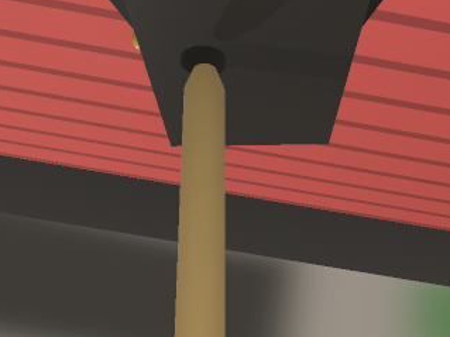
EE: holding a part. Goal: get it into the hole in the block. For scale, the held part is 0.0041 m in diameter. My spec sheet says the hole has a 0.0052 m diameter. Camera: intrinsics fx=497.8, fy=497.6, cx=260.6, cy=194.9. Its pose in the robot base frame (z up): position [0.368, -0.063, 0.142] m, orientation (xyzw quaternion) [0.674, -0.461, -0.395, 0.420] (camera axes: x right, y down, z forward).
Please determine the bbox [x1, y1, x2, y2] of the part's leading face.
[193, 63, 216, 77]
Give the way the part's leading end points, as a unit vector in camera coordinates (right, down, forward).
[-0.03, -0.92, 0.39]
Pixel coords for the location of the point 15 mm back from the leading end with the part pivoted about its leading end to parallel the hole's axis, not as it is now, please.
(201, 207)
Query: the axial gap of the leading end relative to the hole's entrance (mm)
2
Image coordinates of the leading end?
(204, 70)
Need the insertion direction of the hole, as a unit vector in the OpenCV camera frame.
[-0.02, -0.92, 0.39]
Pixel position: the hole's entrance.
(203, 61)
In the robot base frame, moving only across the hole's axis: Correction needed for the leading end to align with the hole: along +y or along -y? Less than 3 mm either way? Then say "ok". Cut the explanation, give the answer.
ok
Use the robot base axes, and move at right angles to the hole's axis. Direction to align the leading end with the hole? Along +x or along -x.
-x
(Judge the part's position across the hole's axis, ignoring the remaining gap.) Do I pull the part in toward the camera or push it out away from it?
Push it out away from the camera, 2 mm.
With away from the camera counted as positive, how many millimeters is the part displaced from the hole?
-2 mm
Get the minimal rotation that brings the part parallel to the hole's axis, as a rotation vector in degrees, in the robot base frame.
[0, 0, 0]
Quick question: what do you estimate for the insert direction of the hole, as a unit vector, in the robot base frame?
[-0.09, 0.15, -0.98]
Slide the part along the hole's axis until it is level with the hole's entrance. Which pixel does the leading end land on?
(205, 51)
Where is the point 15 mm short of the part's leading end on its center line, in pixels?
(202, 207)
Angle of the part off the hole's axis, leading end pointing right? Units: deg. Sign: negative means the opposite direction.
0
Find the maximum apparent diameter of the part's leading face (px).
23
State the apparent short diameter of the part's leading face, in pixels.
14
